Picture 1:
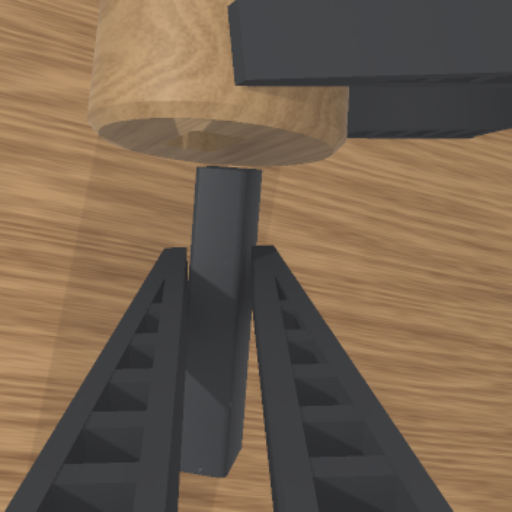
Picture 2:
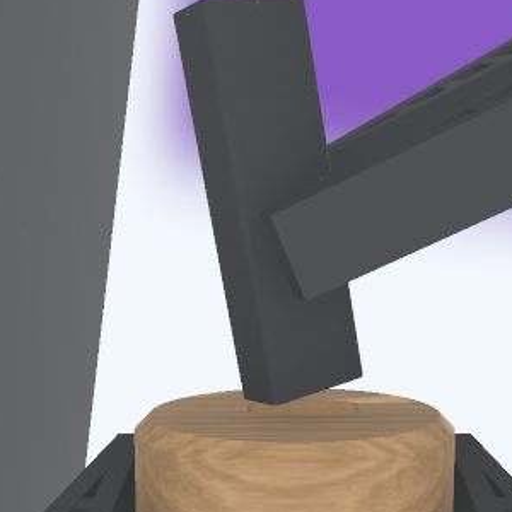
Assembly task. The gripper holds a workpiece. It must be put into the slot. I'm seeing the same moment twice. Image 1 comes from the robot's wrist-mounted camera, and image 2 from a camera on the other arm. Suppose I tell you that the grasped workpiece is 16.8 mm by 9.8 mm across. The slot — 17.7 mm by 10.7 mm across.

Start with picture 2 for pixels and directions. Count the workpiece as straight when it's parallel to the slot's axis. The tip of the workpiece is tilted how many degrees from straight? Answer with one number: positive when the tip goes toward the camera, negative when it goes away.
-5°
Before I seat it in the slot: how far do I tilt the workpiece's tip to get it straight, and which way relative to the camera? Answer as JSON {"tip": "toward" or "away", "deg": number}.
{"tip": "toward", "deg": 5}
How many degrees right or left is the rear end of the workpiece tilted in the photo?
10° left.
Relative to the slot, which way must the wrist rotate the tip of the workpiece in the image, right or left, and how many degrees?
Left, 10 degrees
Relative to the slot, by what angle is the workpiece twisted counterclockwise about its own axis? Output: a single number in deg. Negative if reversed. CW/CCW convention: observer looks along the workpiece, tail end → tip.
34
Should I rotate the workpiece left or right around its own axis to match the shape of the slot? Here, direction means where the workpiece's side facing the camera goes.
left
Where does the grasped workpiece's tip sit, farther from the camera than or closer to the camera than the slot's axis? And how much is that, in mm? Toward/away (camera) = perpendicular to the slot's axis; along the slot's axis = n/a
6 mm closer
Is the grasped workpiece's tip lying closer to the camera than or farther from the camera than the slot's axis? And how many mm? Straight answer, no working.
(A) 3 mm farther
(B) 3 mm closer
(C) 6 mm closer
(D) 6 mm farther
C
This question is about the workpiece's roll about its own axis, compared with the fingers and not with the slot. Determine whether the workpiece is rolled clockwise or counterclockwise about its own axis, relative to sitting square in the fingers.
counterclockwise
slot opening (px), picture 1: [203, 141]
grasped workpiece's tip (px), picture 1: [230, 168]
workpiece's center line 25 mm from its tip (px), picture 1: [221, 299]
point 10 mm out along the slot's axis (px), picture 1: [198, 194]
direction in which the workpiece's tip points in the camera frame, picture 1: [0.07, -1.00, -0.02]
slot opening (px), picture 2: [303, 407]
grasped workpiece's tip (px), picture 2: [304, 387]
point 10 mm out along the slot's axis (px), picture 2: [303, 344]
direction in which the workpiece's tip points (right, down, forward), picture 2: [0.17, 0.96, 0.20]
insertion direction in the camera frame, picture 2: [0.00, 0.99, 0.13]
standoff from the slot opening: 4 mm
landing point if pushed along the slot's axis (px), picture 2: [303, 414]
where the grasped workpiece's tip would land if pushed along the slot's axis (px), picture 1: [232, 146]
